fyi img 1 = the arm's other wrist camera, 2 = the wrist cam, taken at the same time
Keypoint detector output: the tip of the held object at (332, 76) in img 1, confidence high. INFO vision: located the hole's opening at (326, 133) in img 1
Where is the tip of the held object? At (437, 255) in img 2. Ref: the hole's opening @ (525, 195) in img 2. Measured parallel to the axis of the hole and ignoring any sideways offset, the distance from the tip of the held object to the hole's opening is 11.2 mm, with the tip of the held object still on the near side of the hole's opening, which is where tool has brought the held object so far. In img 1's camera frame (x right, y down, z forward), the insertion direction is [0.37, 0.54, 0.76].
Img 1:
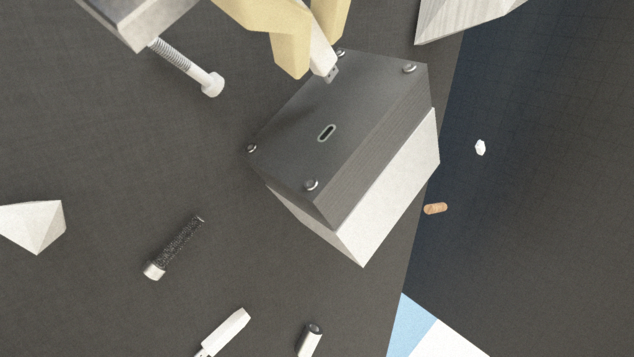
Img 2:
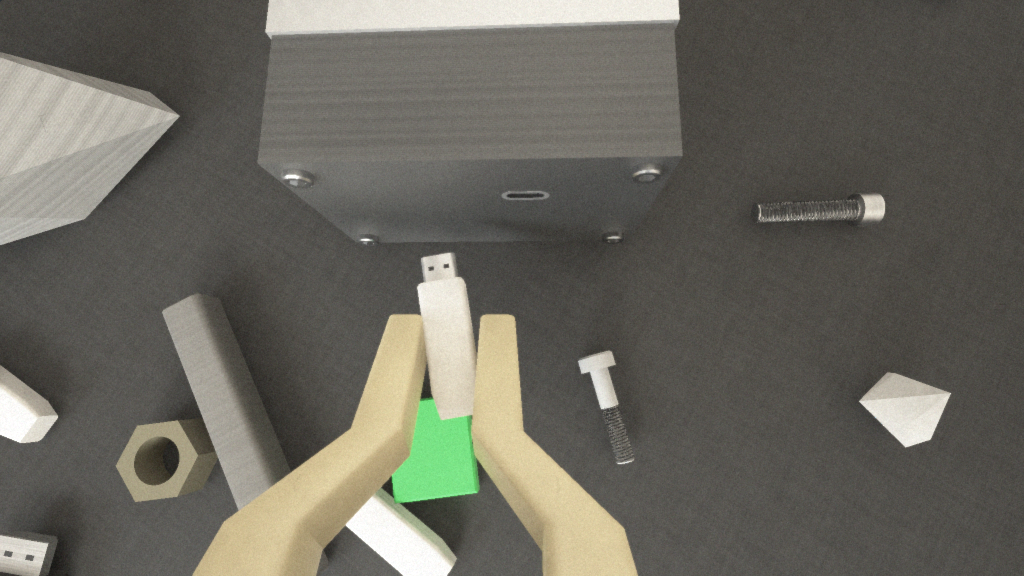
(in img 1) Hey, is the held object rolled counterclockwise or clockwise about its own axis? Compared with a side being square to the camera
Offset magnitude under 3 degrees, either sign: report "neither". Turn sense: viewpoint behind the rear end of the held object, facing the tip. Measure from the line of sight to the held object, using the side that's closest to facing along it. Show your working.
Across its tip, its midline runs from (327, 84) to (337, 69)
Square to the camera, that would run from (325, 82) to (340, 71)
So it's rolled about 28° counterclockwise
=> counterclockwise
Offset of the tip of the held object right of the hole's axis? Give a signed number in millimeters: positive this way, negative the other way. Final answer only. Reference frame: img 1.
13.0
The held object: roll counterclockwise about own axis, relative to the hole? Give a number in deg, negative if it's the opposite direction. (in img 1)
-1
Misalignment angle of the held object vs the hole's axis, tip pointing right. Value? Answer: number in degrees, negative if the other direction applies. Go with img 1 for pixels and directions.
8
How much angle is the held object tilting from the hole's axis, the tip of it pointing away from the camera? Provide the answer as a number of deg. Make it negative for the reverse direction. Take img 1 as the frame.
6
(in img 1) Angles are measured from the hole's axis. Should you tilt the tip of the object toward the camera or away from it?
toward
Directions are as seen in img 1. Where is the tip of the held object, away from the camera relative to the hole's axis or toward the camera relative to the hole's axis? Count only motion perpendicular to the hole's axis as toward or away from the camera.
away
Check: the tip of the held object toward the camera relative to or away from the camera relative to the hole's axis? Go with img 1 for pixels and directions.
away
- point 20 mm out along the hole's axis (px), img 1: (309, 100)
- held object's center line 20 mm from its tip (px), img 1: (311, 44)
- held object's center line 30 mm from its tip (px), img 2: (455, 380)
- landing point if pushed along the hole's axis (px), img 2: (439, 211)
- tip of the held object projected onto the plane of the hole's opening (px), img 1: (340, 95)
